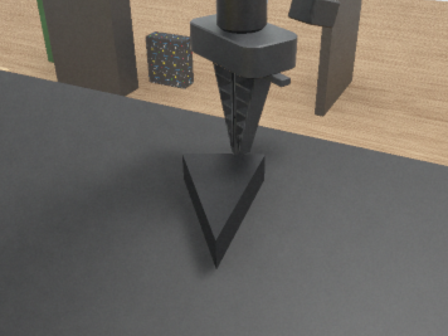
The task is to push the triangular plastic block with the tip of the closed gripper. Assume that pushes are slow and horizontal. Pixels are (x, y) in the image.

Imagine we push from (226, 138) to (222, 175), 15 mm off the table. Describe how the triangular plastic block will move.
It slides along with almost no turn.
